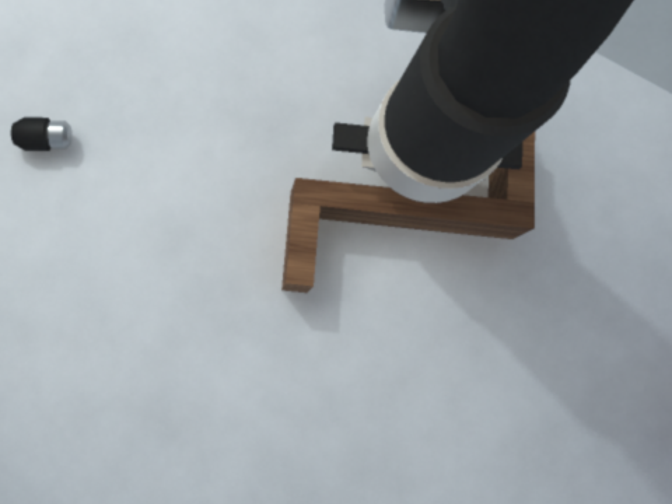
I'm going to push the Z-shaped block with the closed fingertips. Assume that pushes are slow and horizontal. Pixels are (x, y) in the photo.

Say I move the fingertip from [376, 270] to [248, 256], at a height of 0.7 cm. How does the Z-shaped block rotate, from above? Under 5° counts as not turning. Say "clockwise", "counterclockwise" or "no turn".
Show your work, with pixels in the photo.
In the photo, it goes mostly left.
The center of mass is at [407, 209]. Projected to the push's height, it's at [403, 212].
The push's line passes below the center of mass.
Pushing left, below the center of mass, turns it clockwise.
Answer: clockwise
